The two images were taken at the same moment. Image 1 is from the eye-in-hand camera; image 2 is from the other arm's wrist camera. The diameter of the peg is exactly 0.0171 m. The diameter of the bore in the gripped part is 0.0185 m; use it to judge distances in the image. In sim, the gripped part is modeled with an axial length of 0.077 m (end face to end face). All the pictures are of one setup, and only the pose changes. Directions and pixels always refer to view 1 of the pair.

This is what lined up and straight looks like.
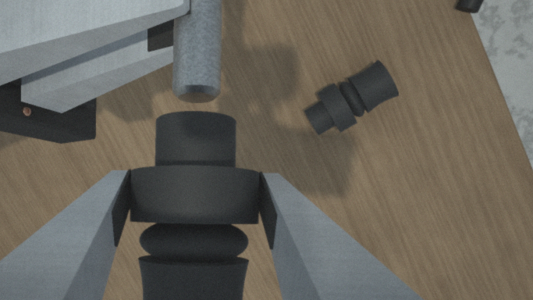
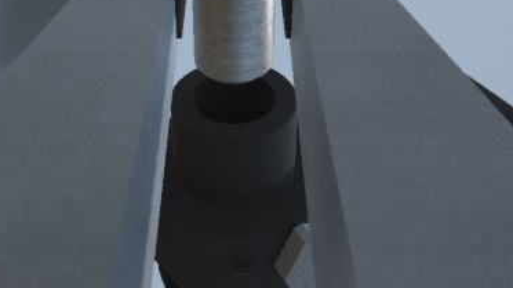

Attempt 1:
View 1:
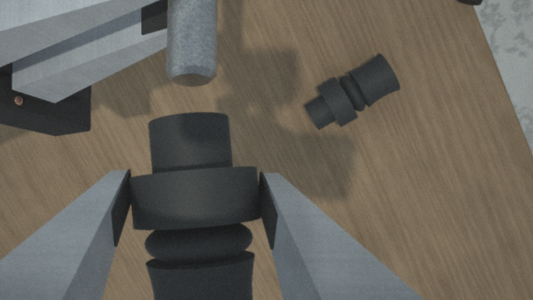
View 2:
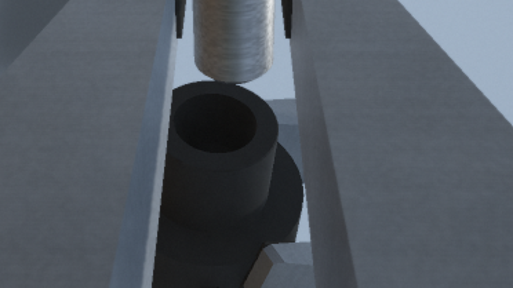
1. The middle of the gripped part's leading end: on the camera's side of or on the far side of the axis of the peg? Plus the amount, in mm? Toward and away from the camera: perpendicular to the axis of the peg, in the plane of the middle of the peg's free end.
Far side, 5 mm

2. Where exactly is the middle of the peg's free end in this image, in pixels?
(191, 80)

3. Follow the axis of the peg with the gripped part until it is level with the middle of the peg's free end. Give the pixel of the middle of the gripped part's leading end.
(189, 85)

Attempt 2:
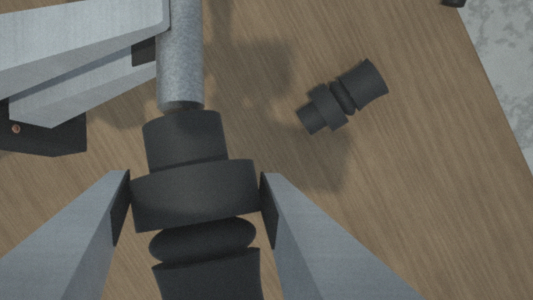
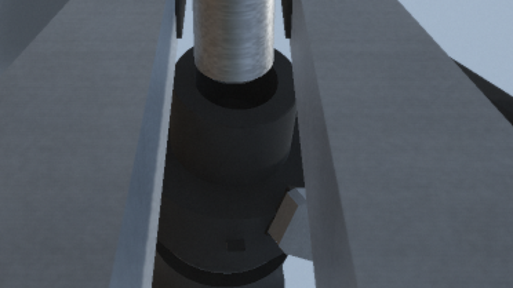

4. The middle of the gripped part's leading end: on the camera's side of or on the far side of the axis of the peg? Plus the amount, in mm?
Camera's side, 1 mm

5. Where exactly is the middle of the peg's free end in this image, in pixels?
(181, 112)

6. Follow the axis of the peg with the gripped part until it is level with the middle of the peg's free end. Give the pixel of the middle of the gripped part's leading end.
(180, 112)
